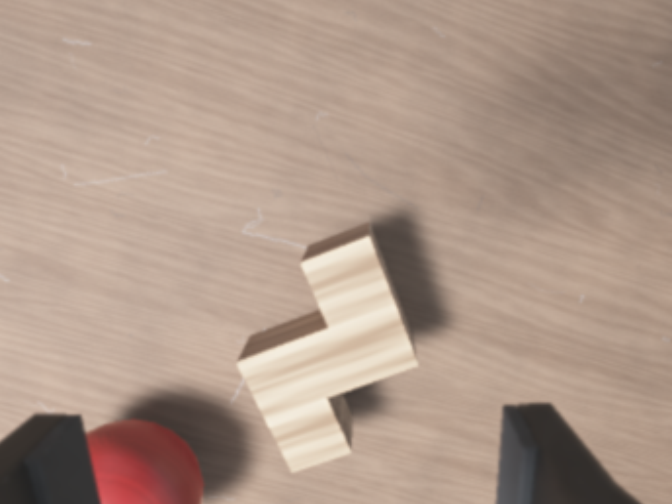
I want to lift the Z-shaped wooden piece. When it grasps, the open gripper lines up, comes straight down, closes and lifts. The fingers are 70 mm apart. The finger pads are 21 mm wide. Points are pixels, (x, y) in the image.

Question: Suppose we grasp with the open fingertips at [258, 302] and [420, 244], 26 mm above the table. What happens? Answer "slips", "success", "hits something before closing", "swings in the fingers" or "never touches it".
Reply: success
